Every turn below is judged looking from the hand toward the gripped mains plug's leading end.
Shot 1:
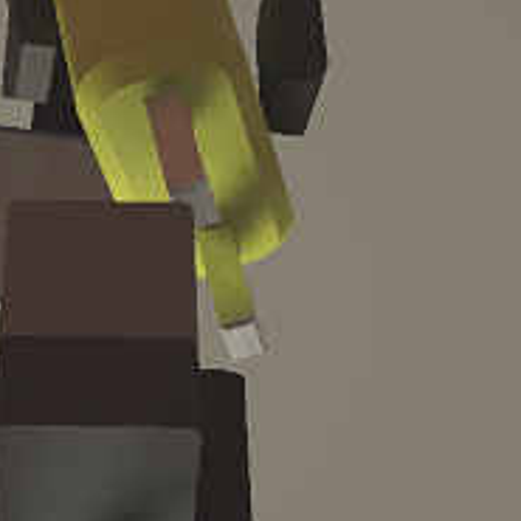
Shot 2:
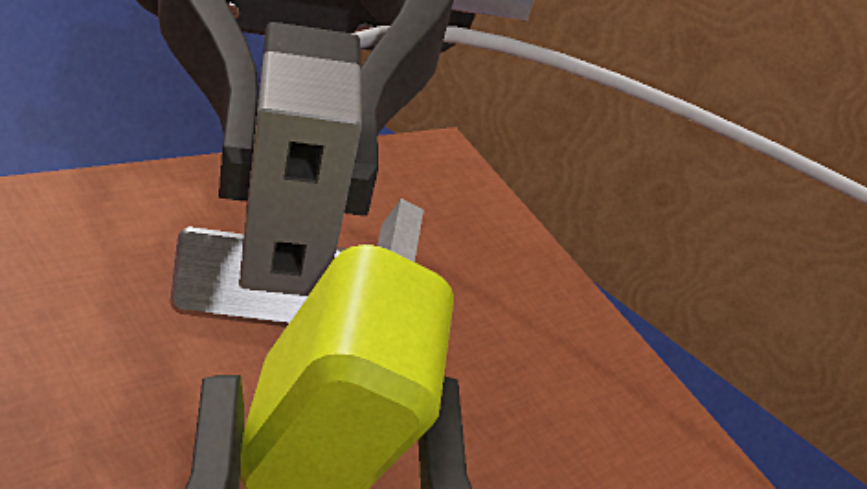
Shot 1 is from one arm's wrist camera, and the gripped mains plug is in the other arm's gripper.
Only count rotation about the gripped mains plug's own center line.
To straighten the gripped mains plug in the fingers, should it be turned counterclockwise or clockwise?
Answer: counterclockwise
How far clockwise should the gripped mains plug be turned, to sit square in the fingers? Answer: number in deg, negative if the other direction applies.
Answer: -26
